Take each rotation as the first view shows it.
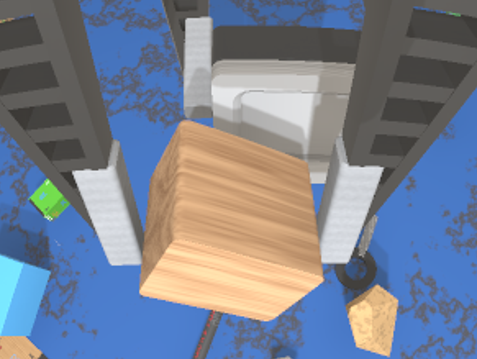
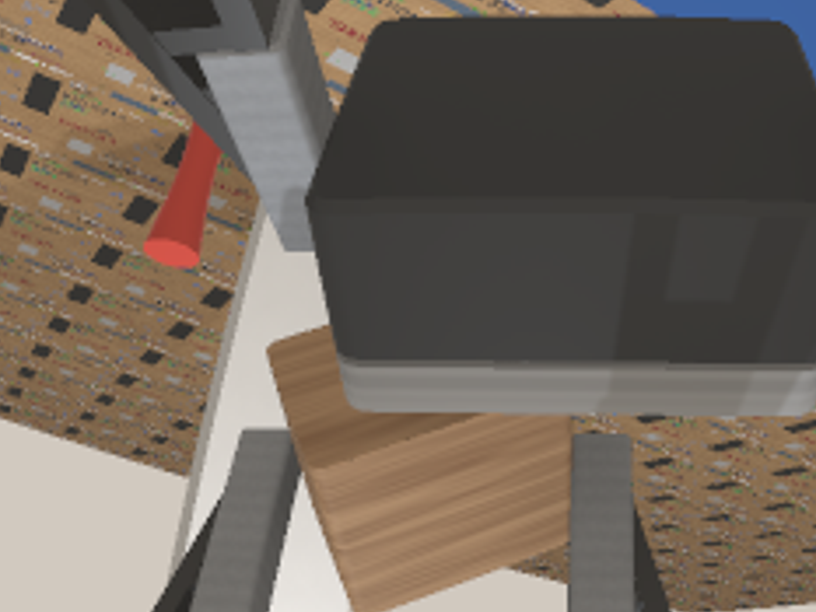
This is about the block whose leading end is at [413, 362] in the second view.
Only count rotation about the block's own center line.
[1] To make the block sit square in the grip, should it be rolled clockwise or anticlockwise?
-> Anticlockwise
